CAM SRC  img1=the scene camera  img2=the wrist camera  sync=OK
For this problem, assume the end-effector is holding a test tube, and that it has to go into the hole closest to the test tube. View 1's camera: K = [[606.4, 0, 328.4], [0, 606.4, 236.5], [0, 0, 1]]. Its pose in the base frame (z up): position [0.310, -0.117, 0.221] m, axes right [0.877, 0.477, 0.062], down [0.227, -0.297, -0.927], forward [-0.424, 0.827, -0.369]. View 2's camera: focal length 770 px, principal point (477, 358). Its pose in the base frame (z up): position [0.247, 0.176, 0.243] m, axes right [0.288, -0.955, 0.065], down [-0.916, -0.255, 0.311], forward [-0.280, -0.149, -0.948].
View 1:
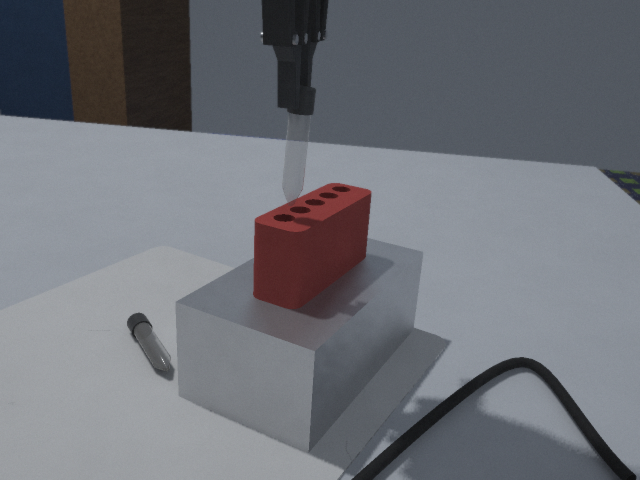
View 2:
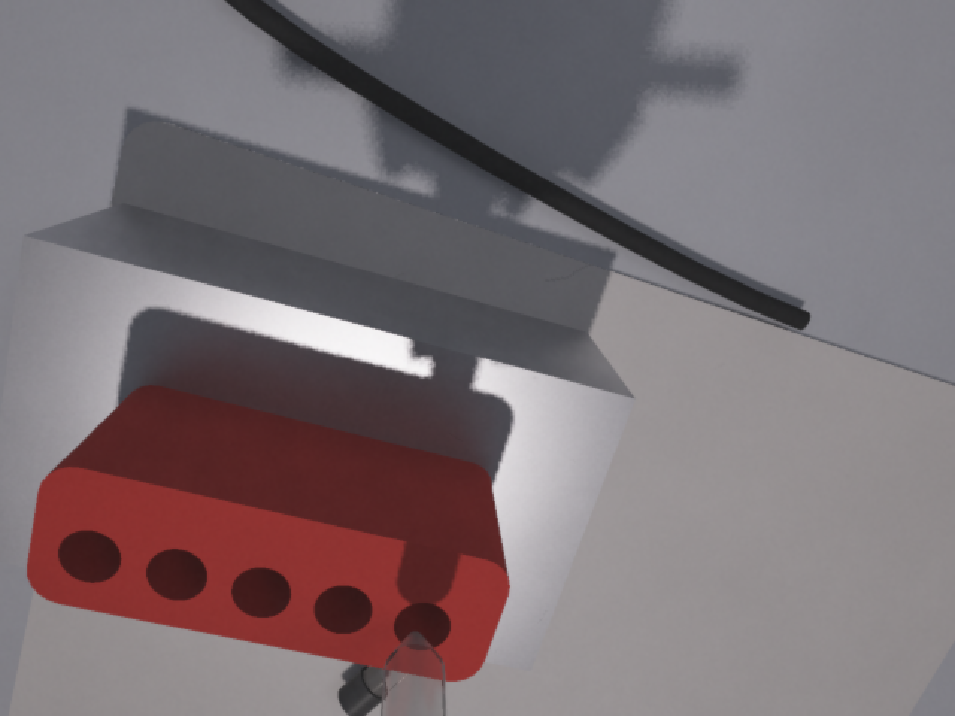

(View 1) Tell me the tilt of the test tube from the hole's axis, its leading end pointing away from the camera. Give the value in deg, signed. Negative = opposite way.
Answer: 1
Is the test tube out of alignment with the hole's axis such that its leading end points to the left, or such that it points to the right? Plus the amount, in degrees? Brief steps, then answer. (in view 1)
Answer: Leading end at (290, 205)
50 mm back along its center line: (300, 113)
If it were straight, that would be at (294, 113)
The difference has a component of 5.6 px to the right
At about 1.95 px/mm, that's 5.6 / 1.95 = 2.9 mm
Its rear end leans asin(2.9 / 50) = 3° that way, so its leading end points to the left
Final answer: Left, 3°
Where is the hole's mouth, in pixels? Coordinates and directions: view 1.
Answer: (284, 217)
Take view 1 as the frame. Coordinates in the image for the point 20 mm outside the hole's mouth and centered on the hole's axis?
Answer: (285, 182)
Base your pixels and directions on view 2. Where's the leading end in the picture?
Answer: (415, 637)
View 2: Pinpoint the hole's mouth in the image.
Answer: (422, 626)
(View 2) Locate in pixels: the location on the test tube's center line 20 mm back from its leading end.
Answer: (413, 706)
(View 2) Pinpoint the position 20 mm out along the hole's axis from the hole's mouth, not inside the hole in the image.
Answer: (422, 695)
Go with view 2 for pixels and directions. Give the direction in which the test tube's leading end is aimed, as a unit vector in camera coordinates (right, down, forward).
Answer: [-0.07, -0.25, 0.97]
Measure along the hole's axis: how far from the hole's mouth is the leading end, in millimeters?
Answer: 7.2 mm
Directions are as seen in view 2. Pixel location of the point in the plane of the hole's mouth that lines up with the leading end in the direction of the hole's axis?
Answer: (415, 615)
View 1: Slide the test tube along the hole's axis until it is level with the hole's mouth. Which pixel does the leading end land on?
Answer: (290, 217)
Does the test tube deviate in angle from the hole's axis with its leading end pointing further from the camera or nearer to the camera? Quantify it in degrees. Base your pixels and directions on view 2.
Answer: Further, 3°
